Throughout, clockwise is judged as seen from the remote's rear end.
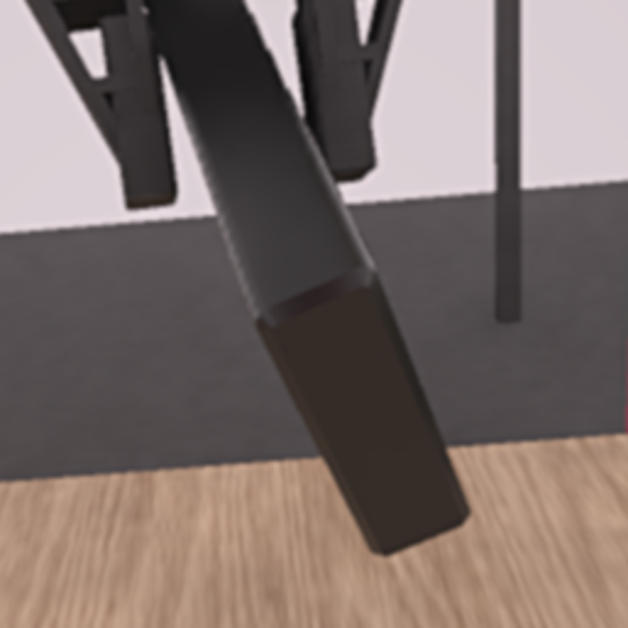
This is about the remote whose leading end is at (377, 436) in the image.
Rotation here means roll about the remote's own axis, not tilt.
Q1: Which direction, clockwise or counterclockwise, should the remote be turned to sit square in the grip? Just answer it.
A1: counterclockwise
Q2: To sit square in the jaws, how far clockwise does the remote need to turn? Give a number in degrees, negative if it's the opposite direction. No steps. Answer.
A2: -18.3
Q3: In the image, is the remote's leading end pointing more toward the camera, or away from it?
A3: toward
